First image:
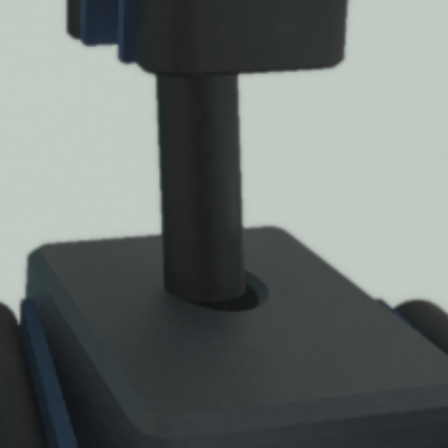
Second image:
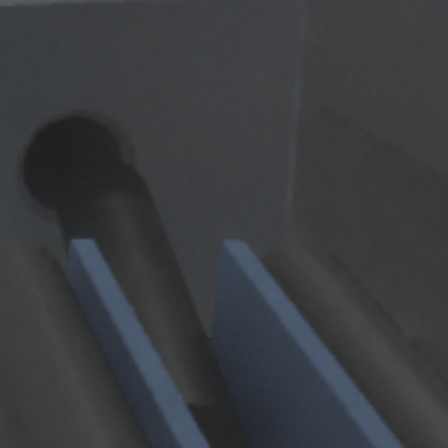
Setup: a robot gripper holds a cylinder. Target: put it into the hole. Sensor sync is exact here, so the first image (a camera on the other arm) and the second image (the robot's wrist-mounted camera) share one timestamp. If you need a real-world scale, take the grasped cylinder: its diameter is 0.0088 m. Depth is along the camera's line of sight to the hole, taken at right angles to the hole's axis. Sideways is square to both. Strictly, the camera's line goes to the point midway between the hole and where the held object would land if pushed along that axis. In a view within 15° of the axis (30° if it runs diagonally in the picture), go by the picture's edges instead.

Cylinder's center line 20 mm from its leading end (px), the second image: (138, 312)
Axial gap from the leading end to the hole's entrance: 1.1 mm
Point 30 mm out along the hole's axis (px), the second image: (219, 332)
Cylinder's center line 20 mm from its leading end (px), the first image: (197, 112)

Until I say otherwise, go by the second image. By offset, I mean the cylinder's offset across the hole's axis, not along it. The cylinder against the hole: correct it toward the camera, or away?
toward the camera

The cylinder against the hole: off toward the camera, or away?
away

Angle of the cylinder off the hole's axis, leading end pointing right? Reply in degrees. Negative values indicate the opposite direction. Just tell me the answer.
11

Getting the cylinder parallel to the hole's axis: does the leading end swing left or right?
Left
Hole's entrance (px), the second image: (76, 169)
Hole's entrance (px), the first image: (215, 284)
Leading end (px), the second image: (102, 200)
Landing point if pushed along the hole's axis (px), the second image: (98, 195)
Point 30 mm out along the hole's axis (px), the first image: (245, 34)
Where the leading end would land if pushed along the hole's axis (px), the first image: (202, 296)
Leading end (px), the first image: (203, 287)

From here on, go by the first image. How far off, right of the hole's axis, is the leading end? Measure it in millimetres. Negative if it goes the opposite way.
-1.2

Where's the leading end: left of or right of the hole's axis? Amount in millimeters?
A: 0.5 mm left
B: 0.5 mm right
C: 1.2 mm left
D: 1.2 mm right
C
